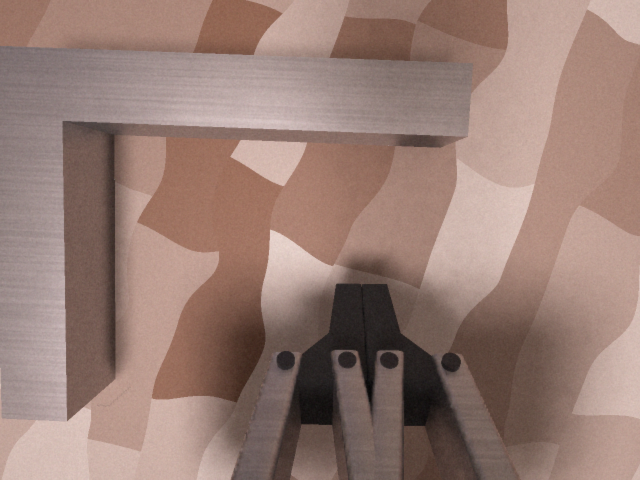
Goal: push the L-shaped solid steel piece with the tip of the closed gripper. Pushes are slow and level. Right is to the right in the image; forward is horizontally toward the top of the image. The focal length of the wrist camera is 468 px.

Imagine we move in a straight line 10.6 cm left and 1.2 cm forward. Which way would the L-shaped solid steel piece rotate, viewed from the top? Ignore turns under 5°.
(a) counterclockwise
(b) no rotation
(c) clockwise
c

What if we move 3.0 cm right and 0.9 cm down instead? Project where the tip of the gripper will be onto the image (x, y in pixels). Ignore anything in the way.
[449, 303]

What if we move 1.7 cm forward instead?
[360, 254]

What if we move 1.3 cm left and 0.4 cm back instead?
[318, 320]

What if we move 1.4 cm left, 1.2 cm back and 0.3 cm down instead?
[314, 344]
